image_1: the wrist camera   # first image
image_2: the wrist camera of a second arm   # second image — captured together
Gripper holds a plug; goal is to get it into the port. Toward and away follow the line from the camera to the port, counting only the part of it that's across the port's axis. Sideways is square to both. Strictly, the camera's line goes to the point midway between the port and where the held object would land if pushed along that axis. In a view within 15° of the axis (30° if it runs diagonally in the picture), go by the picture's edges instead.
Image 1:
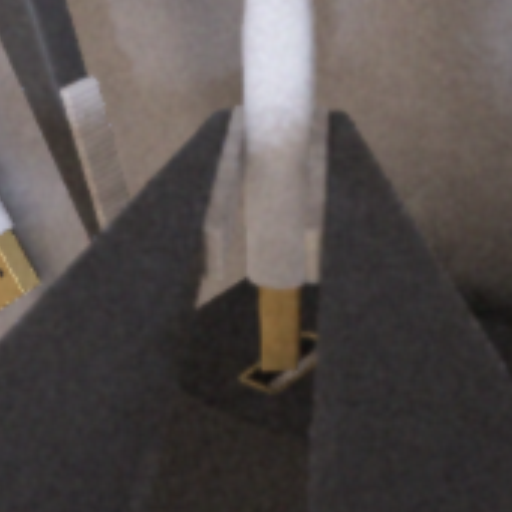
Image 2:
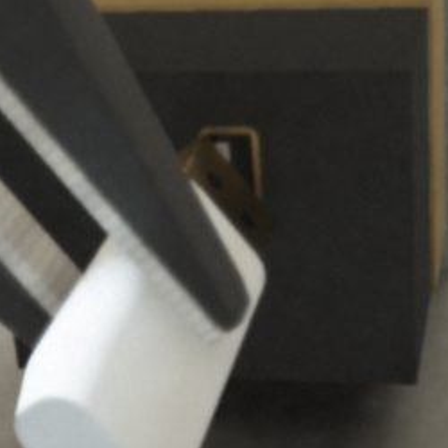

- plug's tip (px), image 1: x=282, y=346
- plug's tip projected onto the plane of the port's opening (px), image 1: x=283, y=366
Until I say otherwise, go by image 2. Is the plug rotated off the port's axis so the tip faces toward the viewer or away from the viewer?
toward
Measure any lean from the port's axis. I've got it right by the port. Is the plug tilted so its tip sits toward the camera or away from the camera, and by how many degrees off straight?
Tip toward the camera, 2°
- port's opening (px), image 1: x=290, y=361
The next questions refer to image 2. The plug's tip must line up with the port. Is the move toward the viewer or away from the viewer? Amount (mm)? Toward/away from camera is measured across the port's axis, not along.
away, 1.2 mm
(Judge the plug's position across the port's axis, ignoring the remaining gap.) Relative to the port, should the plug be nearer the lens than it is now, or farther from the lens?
Farther
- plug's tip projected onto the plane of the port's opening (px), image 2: x=231, y=177
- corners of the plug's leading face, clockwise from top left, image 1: x=267, y=321, x=301, y=322, x=298, y=372, x=261, y=371
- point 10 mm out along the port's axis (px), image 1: x=287, y=292
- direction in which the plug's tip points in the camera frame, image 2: [0.21, -0.44, 0.87]
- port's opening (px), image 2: x=231, y=189
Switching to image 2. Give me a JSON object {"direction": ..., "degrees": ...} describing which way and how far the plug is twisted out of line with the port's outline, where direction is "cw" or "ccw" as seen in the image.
{"direction": "ccw", "degrees": 35}
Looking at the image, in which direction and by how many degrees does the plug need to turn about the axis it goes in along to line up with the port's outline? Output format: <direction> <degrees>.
clockwise 35
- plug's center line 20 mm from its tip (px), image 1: x=281, y=201
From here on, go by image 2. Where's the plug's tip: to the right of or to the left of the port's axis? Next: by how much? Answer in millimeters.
left, 0.6 mm
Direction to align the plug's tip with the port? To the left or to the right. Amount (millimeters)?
right, 0.6 mm
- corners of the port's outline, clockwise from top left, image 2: x=204, y=133, x=251, y=133, x=258, y=243, x=213, y=242
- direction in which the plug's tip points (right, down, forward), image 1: [0.00, 0.94, 0.34]
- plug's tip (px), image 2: x=226, y=188
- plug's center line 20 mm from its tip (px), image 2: x=179, y=279
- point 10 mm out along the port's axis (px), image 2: x=212, y=228
